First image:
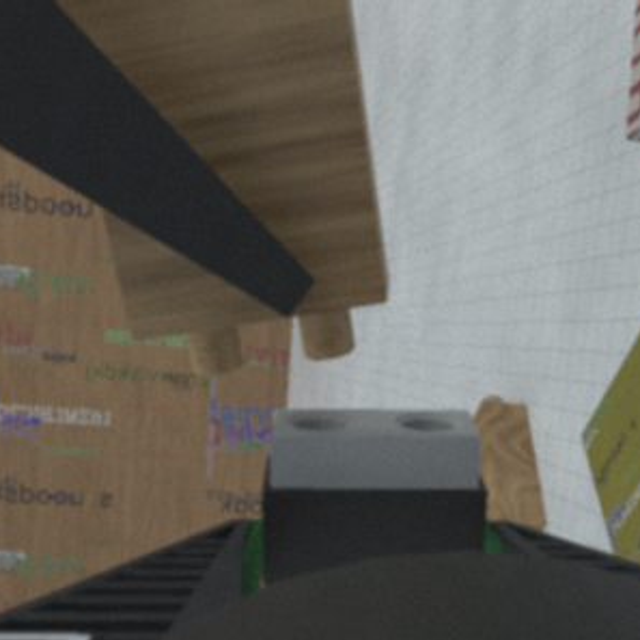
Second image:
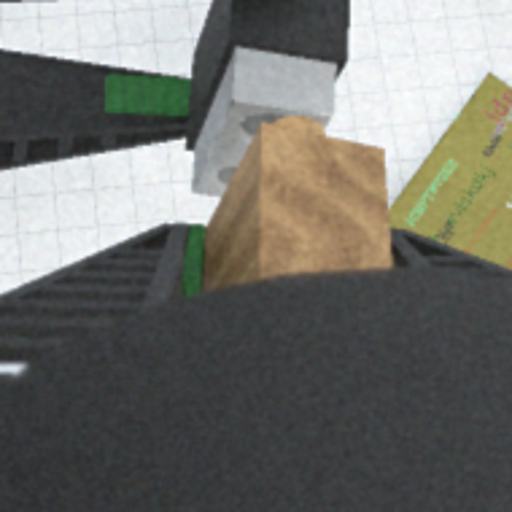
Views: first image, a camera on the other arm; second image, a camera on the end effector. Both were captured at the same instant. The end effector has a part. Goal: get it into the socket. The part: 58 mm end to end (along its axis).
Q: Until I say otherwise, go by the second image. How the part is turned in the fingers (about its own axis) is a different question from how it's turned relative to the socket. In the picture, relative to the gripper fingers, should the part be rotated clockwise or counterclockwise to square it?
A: It should be rotated counterclockwise.
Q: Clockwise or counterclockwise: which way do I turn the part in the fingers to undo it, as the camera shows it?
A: counterclockwise
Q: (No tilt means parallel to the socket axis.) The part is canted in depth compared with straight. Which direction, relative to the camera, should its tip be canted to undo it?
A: Toward the camera
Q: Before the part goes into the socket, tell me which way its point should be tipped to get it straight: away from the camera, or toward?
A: Toward
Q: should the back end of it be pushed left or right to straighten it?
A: left
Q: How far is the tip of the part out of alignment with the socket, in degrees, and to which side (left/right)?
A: 2 degrees, left
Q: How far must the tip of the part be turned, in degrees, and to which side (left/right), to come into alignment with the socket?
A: 2 degrees, right
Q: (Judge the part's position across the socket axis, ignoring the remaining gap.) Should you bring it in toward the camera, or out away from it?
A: Out away from it
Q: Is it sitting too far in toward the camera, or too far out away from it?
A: Too far in toward the camera
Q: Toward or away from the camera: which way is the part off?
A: Toward the camera
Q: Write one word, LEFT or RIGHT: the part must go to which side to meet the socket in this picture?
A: LEFT
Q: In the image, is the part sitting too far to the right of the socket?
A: Yes
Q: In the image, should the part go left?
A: Yes
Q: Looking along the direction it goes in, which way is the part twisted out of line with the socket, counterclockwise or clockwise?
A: It's twisted 4° clockwise out of line.
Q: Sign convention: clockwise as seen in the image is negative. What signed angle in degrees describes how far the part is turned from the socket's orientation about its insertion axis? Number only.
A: -4
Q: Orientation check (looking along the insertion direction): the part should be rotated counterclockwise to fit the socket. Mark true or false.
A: True
